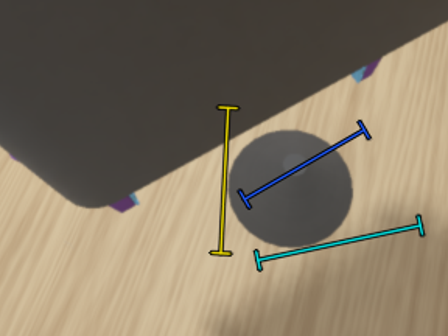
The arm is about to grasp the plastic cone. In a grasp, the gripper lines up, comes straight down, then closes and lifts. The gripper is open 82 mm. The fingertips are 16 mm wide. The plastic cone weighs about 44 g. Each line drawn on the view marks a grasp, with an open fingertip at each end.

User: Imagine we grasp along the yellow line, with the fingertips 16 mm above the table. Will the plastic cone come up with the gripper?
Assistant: No
